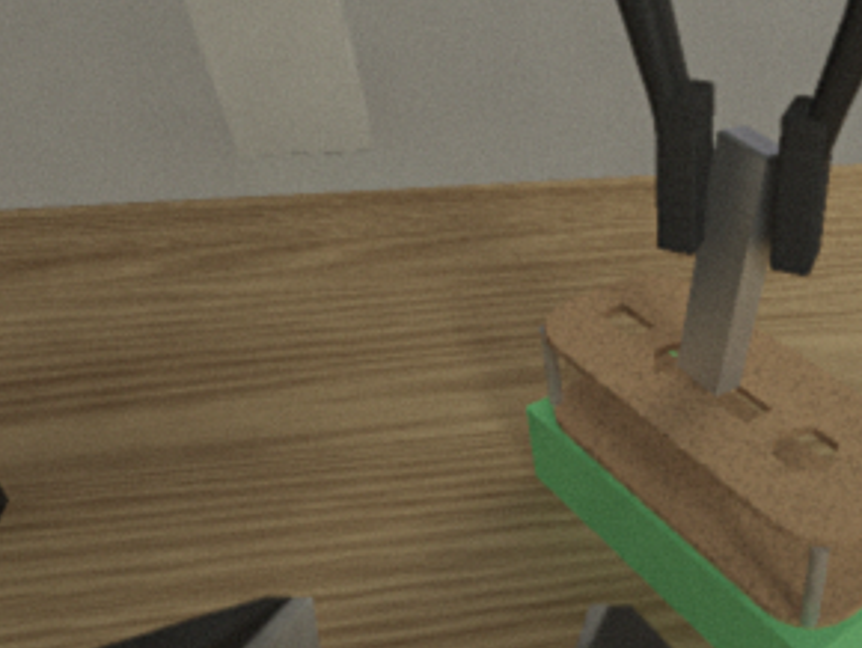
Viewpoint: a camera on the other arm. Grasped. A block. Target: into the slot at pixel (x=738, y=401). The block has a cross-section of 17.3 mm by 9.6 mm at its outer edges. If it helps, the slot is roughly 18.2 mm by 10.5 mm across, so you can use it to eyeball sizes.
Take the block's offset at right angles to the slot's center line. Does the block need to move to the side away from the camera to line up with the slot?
No
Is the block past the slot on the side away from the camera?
Yes
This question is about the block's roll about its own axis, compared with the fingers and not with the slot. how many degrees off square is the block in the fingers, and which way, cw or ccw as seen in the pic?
30° cw
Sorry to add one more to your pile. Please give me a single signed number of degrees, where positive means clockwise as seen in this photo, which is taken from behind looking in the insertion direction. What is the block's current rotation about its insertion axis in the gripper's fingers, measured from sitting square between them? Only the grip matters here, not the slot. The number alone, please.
30
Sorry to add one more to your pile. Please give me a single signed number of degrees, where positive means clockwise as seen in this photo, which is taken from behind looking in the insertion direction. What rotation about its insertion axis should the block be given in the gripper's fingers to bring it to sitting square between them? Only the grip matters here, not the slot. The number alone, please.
-30
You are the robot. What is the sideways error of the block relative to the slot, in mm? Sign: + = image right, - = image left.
-9.4 mm
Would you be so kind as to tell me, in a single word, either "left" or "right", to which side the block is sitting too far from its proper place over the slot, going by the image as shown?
left
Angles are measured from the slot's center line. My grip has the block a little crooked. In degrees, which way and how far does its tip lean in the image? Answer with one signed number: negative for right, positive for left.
8°
